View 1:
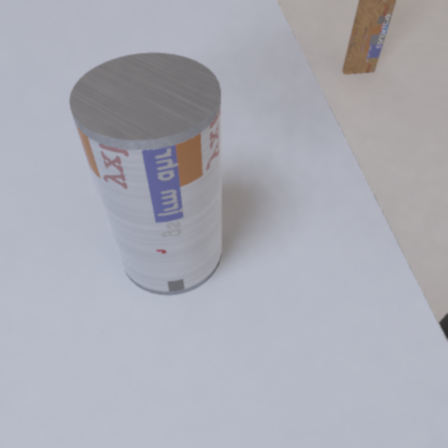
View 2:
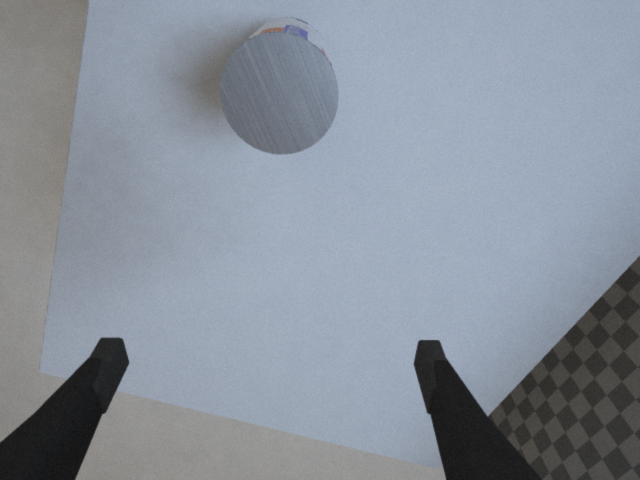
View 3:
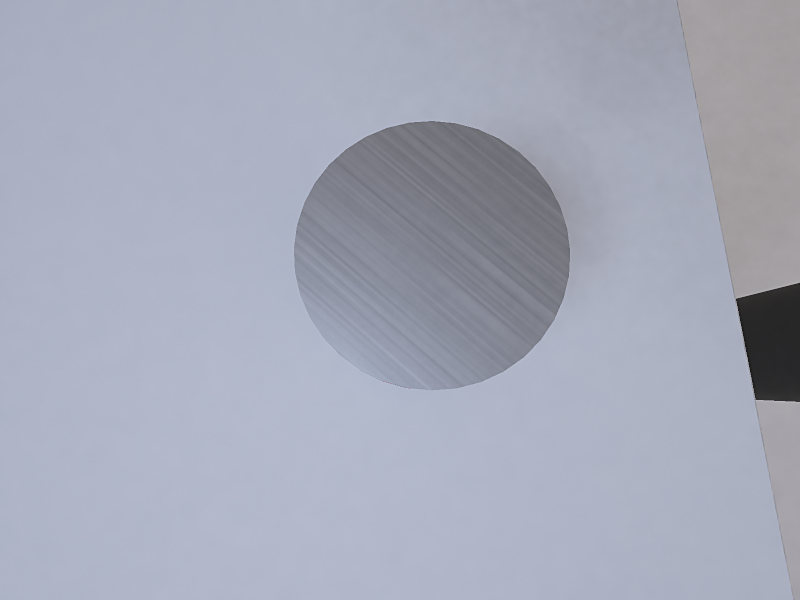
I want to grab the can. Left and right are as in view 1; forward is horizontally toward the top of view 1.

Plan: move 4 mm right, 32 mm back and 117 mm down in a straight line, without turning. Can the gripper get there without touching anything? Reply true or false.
true
